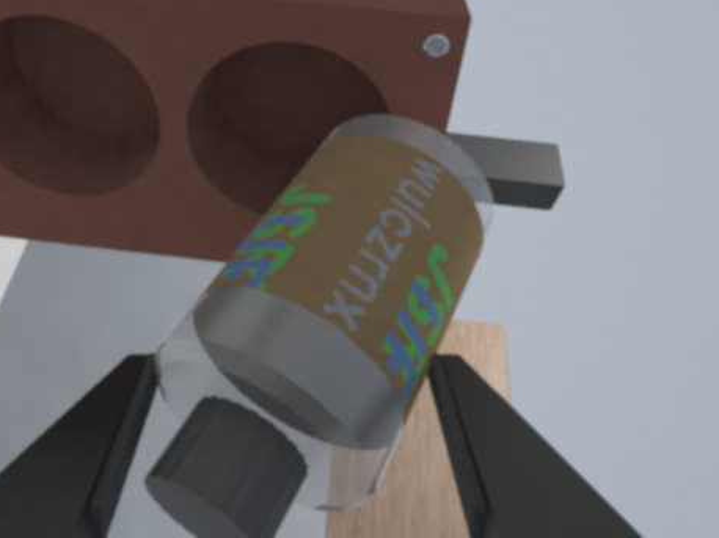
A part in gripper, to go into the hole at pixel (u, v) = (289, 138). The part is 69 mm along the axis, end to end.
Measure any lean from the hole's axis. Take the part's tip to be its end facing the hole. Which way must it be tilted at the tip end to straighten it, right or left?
left
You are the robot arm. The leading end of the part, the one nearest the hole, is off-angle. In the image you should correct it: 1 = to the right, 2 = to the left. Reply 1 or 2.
2
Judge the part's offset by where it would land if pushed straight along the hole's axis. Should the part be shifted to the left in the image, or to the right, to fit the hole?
It should be shifted to the left.
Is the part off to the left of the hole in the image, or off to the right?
It's off to the right.
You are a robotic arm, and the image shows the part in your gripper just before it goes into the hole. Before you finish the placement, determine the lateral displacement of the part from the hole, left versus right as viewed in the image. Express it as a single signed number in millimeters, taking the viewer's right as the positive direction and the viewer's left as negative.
+24.1 mm
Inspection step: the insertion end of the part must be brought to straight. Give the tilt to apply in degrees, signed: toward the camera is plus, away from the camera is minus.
-8.6°
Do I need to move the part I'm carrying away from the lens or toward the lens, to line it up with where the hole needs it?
I need to move it toward the lens.
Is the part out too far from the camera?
Yes
